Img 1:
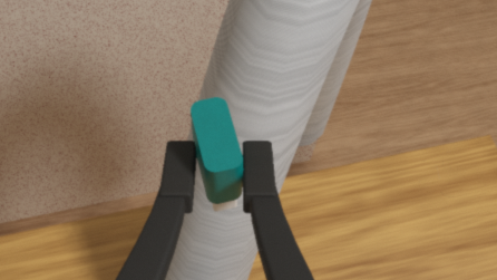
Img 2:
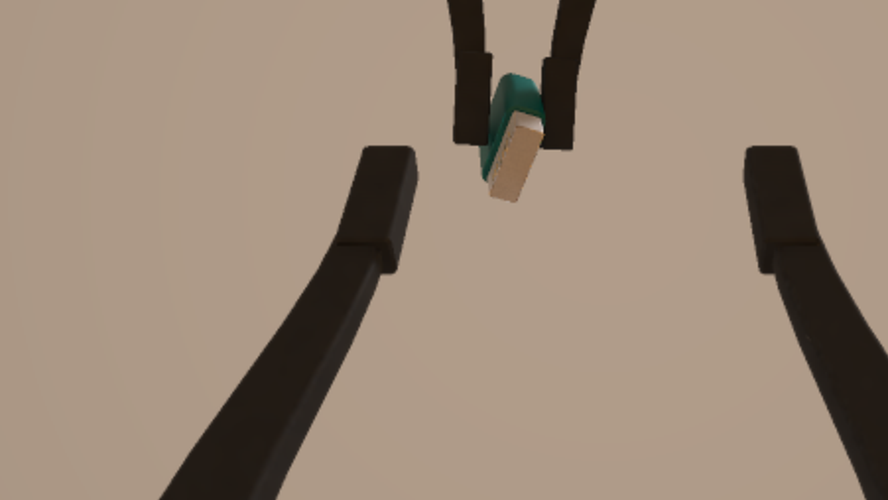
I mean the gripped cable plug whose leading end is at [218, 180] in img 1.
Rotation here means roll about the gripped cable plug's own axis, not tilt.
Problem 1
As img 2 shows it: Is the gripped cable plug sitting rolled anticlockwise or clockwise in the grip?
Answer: clockwise
